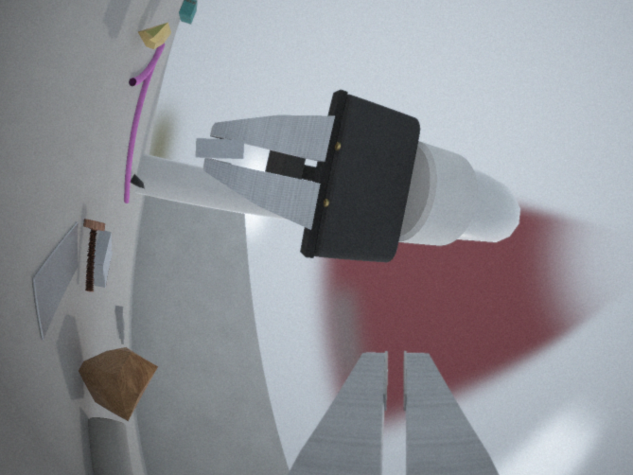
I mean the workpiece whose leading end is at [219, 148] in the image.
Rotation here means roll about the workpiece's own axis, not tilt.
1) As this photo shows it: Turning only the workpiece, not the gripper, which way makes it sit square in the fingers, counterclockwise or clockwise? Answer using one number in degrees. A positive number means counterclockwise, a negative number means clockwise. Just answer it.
-11

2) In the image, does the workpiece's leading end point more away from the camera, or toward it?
toward

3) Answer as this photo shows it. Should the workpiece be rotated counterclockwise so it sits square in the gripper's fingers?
no

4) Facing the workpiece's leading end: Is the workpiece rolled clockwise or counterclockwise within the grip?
counterclockwise

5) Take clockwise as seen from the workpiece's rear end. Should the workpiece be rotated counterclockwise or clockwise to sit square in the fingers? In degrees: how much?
counterclockwise, 11°
